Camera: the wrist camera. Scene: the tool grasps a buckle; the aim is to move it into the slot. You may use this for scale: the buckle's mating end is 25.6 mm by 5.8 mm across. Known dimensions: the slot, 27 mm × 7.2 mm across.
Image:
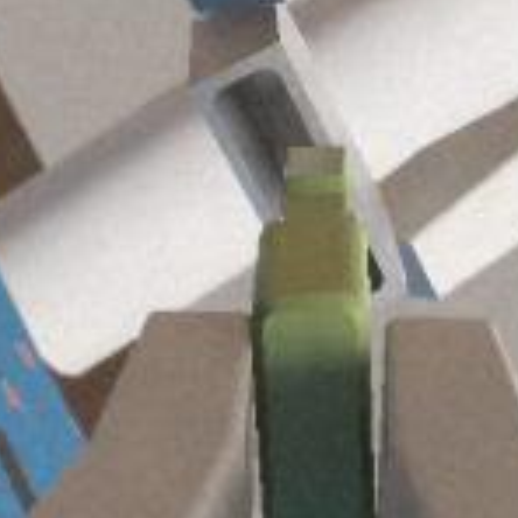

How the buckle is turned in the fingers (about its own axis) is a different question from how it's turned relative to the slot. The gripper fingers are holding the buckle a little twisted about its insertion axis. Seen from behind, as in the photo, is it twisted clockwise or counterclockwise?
Counterclockwise

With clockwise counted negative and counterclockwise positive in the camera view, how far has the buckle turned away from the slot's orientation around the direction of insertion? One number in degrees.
-24°

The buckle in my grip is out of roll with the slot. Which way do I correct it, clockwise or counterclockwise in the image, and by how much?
Counterclockwise, by 24°.

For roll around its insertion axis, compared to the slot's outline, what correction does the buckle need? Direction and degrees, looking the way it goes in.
Counterclockwise 24°

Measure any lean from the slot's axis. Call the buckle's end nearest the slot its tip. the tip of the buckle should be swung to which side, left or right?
left

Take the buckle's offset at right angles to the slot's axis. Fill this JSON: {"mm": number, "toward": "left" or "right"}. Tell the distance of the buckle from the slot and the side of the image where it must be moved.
{"mm": 1.1, "toward": "left"}

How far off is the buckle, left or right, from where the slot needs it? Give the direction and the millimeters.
1.1 mm right

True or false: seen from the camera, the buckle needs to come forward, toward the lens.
True
